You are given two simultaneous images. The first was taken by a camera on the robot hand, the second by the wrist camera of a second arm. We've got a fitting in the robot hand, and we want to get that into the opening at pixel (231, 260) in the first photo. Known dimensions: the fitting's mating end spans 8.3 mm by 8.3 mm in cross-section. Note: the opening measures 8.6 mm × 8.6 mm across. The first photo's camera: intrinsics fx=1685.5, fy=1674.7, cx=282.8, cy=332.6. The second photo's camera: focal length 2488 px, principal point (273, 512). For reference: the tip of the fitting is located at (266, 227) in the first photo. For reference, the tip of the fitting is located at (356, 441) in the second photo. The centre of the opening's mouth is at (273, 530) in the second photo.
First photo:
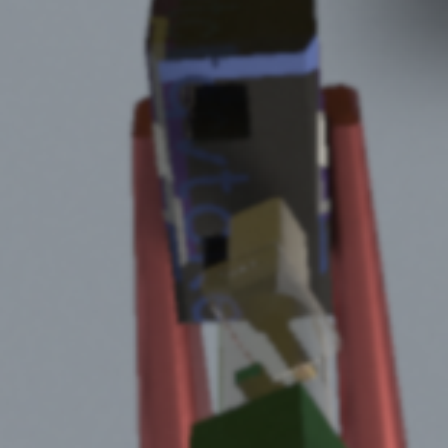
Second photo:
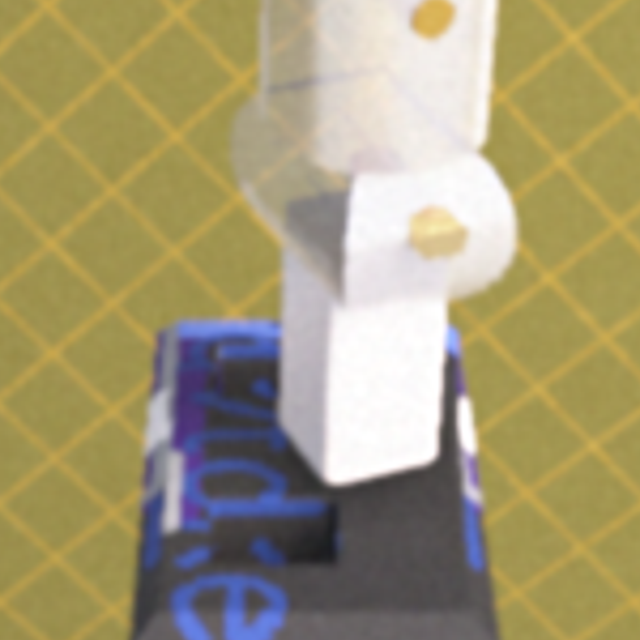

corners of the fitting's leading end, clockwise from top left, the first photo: (229, 217), (279, 196), (304, 236), (255, 257)
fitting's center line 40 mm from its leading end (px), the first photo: (275, 417)
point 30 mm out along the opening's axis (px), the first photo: (227, 378)
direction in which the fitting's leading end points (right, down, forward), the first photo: [-0.03, -0.64, 0.77]
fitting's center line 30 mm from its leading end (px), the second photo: (375, 37)
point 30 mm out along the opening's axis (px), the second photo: (273, 103)
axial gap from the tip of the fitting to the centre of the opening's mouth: 3 mm
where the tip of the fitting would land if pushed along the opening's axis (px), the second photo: (355, 479)
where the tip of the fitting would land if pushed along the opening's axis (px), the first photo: (266, 216)

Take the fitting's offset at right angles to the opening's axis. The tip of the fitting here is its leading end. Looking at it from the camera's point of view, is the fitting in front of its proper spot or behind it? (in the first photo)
front

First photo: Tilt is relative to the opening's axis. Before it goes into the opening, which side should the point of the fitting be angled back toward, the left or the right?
It should be angled back toward the right.

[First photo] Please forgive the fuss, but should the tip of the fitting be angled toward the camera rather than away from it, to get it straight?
No

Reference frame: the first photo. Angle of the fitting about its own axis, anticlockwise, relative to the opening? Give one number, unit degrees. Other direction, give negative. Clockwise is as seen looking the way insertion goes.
23.7

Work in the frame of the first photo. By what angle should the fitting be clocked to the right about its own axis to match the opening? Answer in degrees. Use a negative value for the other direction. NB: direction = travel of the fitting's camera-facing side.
23.7

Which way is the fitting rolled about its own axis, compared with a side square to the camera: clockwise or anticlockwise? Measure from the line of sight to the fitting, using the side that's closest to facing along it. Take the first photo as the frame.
anticlockwise

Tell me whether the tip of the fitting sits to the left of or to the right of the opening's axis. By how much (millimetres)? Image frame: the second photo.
right, 6 mm

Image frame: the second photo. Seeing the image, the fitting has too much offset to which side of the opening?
The right
